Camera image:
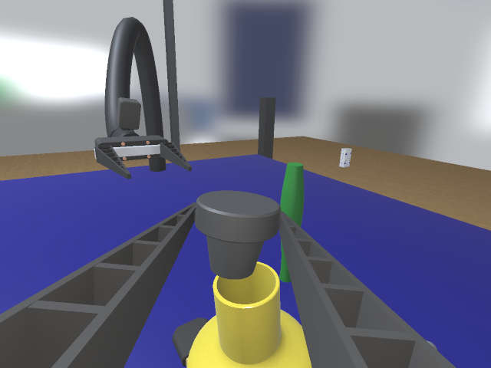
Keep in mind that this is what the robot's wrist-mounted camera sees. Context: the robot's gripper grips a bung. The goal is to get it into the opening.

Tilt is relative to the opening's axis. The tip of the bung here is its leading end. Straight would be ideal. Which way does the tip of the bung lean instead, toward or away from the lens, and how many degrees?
Toward the lens, 7°
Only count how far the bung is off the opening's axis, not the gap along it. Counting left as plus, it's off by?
7 mm
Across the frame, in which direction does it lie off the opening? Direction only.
left
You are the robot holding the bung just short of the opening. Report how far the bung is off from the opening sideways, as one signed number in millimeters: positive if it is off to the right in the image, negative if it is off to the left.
-7 mm
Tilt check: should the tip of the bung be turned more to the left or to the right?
right
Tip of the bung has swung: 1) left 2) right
1
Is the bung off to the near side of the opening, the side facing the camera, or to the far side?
far
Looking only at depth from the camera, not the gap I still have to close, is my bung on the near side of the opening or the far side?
It's on the far side.
